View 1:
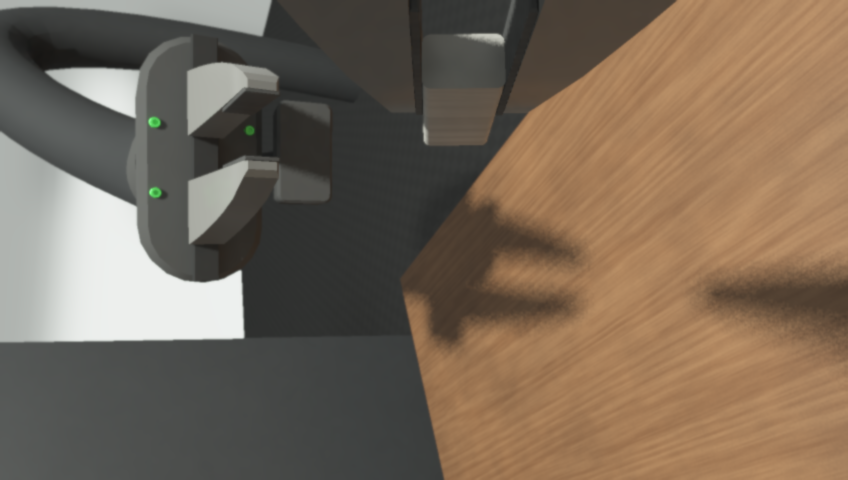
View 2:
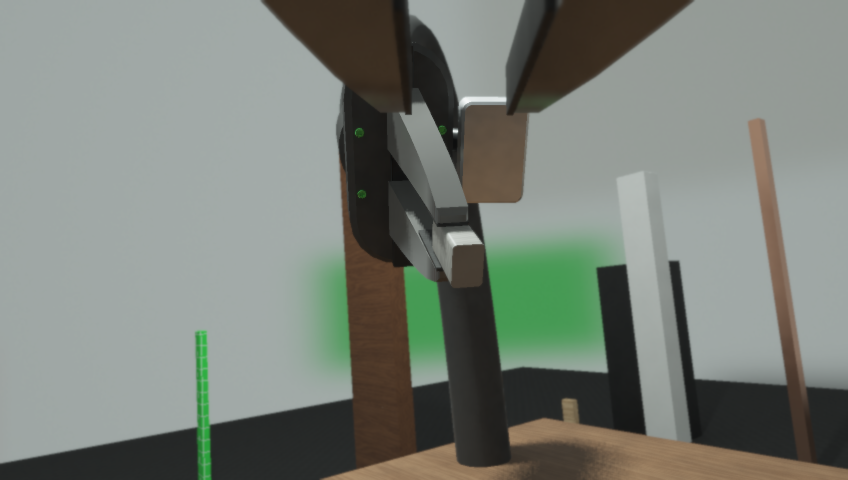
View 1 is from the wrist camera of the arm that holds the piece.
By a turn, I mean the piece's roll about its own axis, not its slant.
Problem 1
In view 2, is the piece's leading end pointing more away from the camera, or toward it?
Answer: Toward
